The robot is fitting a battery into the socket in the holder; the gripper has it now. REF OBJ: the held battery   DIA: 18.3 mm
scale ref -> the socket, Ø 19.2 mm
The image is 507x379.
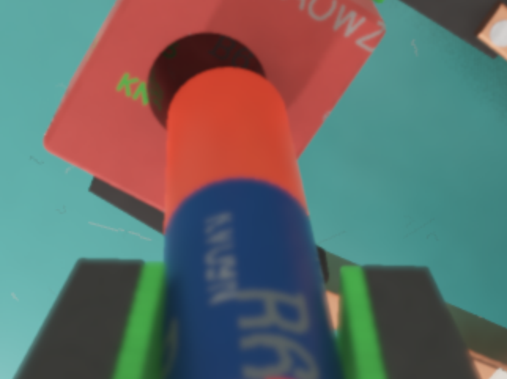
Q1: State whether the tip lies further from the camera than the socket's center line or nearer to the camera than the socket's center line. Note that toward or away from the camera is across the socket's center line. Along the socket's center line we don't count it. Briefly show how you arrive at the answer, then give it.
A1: Tip at (227, 120), socket at (207, 90)
Gap along the axis ≈ 4.7 mm
Pushed straight in, it lands at (227, 108)
Its miss has a component of 17.8 px further from the camera
Scale that way ≈ 5.85 px/mm
Offset = 17.8 / 5.85 = 3.0 mm
=> Further
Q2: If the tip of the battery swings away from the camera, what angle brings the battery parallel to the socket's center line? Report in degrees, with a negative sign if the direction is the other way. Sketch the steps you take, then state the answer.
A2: Tip at (227, 120)
50 mm back along its center line: (248, 342)
If it were straight, that would be at (225, 308)
The difference has a component of 35.7 px further from the camera
At about 7.97 px/mm, that's 35.7 / 7.97 = 4.5 mm
Its rear end leans asin(4.5 / 50) = 5° that way, so its tip points nearer to the camera
=> +5
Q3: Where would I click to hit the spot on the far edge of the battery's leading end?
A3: (224, 170)
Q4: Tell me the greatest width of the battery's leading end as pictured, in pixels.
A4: 118 px
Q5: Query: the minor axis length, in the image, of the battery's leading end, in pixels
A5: 103 px
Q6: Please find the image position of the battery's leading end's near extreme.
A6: (230, 66)
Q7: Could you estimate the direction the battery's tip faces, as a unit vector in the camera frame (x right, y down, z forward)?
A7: [-0.08, -0.47, 0.88]
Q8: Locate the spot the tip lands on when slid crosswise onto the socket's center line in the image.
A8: (206, 101)
